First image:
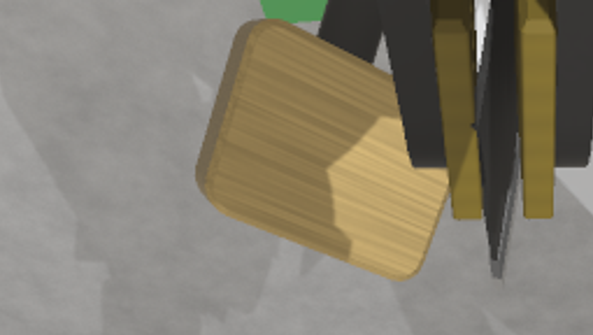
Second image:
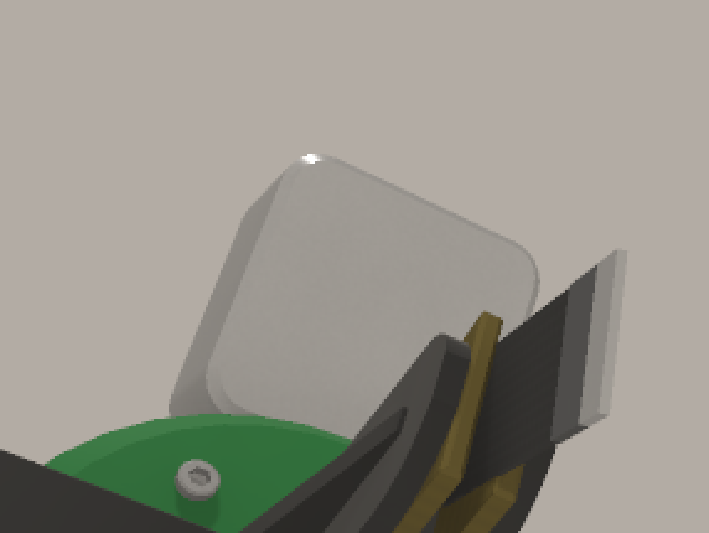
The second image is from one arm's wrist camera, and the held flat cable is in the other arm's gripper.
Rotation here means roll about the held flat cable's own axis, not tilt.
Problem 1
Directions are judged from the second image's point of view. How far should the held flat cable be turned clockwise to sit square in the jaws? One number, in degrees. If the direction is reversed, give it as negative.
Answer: +12
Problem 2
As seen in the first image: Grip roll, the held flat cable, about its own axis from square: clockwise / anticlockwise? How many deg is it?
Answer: 12 degrees clockwise
